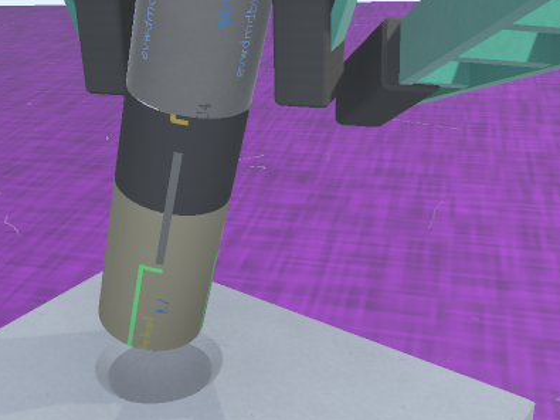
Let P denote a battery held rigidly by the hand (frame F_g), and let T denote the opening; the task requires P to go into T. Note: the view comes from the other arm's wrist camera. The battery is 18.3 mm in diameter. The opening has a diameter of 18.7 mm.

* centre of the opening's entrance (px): [159, 361]
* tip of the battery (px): [150, 315]
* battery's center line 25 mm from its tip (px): [171, 193]
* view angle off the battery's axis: 50°
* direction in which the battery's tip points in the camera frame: [-0.16, 0.84, 0.51]
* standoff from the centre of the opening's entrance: 9 mm
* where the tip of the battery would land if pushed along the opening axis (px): [155, 358]

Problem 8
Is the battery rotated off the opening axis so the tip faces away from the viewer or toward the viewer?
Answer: away

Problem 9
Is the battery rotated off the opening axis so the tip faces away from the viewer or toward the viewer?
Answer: away

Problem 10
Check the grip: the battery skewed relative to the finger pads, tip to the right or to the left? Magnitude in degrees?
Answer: 15° left

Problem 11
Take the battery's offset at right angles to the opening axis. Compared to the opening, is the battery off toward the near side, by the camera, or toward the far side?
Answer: Toward the far side, 1 mm.

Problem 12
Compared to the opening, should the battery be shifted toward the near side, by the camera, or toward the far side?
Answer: Toward the near side, 1 mm.
